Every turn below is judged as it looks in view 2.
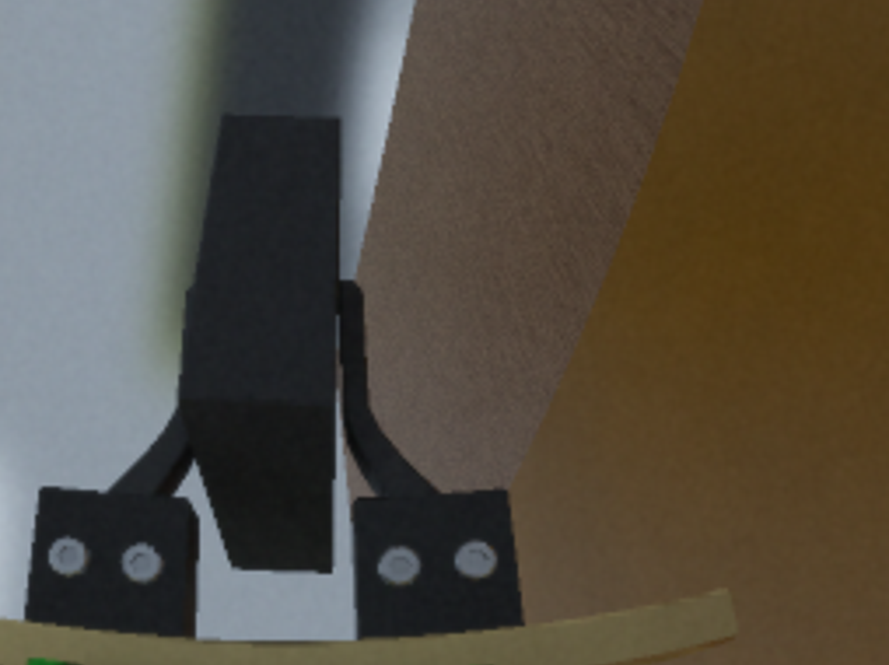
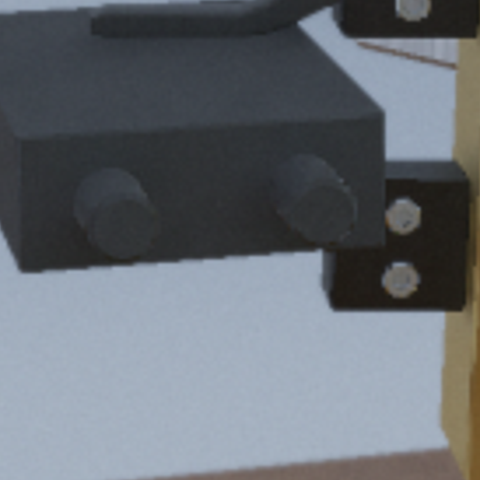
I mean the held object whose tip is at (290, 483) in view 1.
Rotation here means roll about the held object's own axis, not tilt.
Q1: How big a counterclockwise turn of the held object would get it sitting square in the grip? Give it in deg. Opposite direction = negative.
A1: -3
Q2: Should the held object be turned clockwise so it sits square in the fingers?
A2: Yes
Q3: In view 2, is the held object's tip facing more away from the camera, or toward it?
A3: Toward
